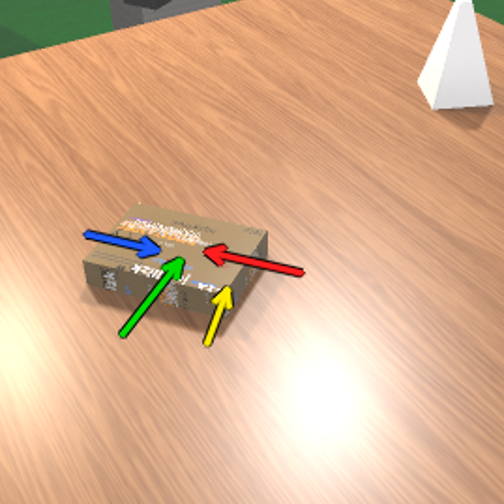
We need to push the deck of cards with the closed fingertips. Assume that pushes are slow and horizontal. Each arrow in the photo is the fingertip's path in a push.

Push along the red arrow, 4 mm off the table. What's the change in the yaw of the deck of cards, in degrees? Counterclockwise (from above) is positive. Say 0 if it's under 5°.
18
